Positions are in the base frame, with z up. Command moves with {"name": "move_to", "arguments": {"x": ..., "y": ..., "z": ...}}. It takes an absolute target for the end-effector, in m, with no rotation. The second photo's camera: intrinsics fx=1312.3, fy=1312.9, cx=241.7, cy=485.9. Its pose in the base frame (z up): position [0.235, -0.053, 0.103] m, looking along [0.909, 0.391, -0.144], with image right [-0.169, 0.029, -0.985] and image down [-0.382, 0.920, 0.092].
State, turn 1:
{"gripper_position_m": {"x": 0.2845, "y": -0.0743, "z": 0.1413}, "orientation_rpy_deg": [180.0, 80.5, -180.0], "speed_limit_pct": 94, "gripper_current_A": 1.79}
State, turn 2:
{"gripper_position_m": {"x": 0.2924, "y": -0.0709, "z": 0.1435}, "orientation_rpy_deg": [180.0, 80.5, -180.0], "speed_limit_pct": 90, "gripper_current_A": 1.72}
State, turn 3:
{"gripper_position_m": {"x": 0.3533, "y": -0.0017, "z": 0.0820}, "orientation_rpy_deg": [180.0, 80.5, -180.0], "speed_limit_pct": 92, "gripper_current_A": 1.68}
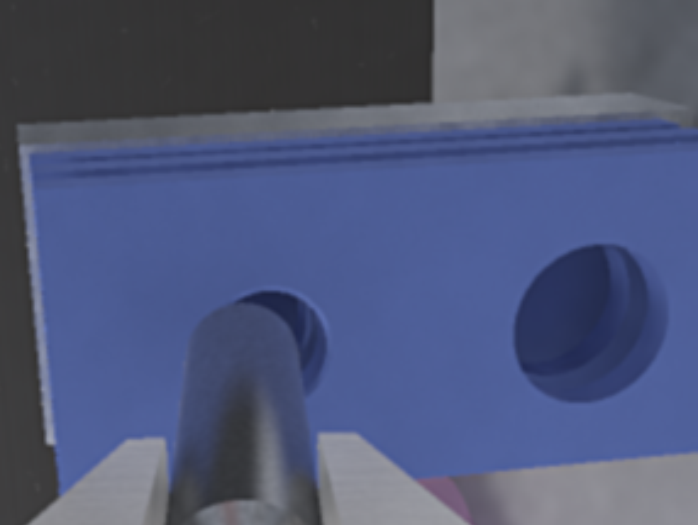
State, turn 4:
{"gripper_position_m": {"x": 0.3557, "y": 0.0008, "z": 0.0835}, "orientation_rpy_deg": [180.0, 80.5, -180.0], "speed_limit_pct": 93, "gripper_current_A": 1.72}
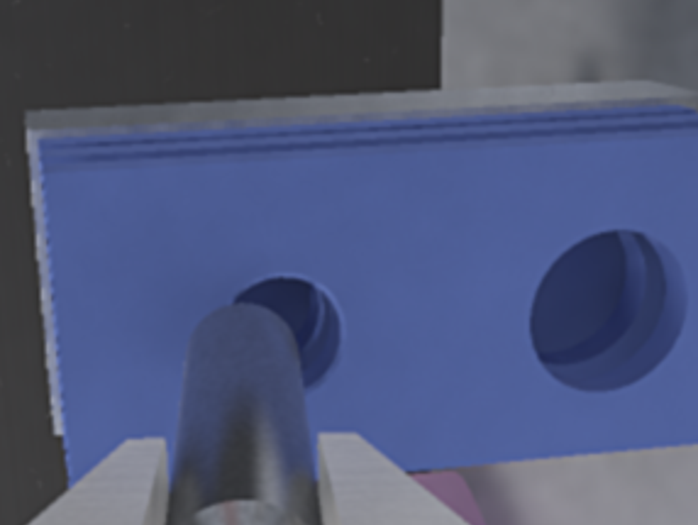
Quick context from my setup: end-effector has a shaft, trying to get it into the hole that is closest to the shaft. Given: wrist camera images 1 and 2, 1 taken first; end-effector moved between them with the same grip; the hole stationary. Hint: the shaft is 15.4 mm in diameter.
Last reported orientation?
[180.0, 80.5, -180.0]

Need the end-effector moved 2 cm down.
{"name": "move_to", "arguments": {"x": 0.3557, "y": 0.0008, "z": 0.0635}}

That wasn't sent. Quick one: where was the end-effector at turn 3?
{"x": 0.3533, "y": -0.0017, "z": 0.0820}
